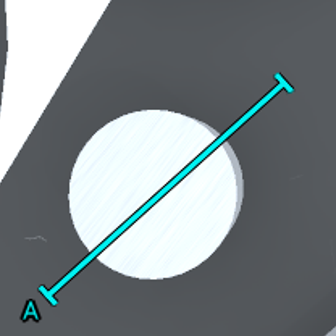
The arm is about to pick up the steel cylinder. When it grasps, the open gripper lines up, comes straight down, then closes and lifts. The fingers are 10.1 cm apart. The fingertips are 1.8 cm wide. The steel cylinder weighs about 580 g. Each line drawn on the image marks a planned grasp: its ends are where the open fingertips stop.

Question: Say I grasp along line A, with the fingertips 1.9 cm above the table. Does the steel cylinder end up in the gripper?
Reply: Yes.
